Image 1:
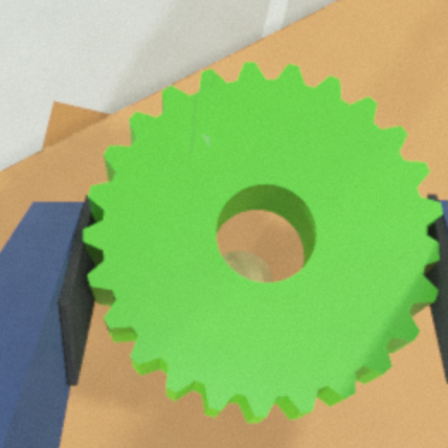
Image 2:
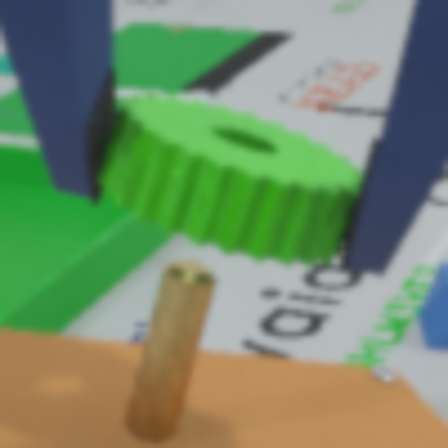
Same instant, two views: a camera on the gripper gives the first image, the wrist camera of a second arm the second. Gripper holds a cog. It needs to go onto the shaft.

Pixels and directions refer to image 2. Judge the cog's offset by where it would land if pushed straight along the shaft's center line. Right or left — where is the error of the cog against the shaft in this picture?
Right

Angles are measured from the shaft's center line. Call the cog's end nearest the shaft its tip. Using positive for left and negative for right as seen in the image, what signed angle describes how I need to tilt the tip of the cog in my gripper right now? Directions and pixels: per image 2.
-3°

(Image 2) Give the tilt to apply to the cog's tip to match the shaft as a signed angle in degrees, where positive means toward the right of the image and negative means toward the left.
+3°

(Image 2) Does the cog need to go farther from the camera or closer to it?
Closer to the camera, by 1.4 mm.
